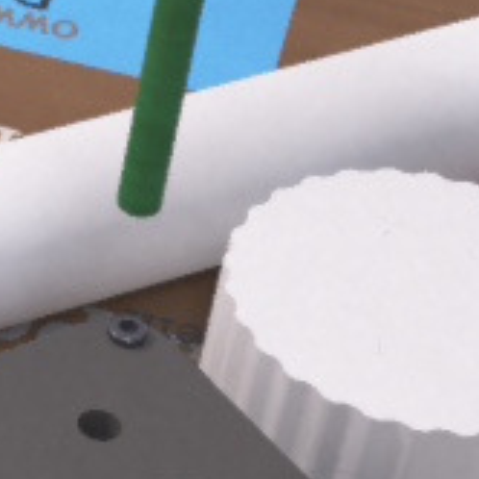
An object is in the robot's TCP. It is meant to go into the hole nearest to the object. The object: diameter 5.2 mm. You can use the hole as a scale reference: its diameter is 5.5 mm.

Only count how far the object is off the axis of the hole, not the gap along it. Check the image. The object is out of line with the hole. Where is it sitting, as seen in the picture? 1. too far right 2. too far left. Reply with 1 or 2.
2

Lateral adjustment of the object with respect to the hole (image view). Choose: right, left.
Right

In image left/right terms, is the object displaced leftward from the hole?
Yes
